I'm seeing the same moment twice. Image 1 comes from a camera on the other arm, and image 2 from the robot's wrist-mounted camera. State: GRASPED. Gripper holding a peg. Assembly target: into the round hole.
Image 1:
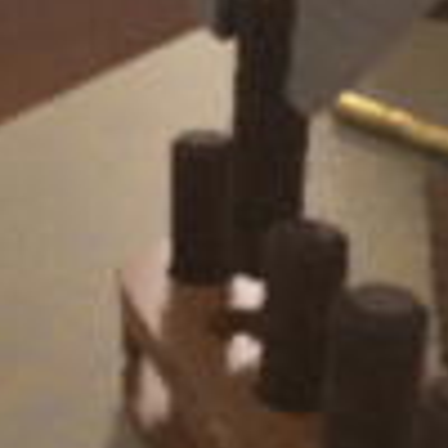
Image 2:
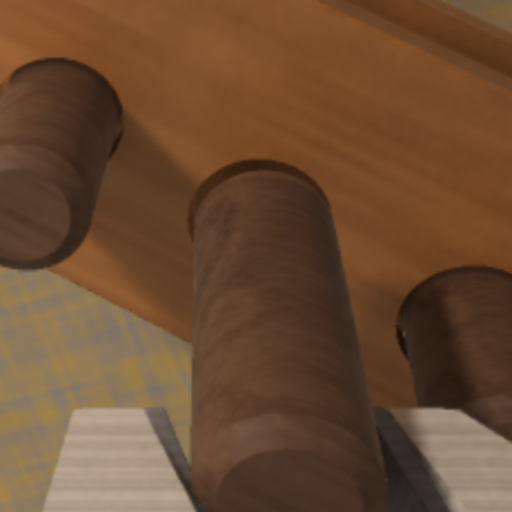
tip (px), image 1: (262, 270)
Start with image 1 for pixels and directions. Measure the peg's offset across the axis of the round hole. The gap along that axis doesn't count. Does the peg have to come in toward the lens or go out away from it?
in
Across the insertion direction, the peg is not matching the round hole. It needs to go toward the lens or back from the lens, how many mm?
Toward the lens, 2.5 mm.
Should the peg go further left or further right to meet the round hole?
left
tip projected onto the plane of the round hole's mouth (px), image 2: (262, 189)
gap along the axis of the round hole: 8.9 mm
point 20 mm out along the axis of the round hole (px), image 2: (258, 307)
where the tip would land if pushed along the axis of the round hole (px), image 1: (260, 318)
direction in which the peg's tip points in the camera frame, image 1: [-0.06, 0.90, 0.44]
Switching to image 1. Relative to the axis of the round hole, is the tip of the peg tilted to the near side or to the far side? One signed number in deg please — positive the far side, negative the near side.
1
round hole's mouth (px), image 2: (258, 221)
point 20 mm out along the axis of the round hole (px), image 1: (248, 213)
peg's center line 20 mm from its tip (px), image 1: (268, 156)
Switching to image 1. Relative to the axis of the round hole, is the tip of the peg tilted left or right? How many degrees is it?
1 degree left
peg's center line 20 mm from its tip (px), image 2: (271, 318)
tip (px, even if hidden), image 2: (262, 223)
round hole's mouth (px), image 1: (245, 324)
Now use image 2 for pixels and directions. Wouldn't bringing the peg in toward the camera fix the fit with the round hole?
No
